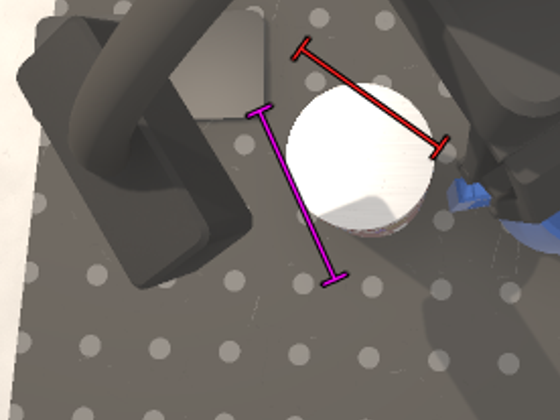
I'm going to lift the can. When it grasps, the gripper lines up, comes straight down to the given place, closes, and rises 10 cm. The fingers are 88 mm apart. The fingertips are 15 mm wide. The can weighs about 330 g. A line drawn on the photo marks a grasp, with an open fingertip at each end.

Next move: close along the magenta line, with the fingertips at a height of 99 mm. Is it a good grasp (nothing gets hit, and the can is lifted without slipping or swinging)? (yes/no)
no
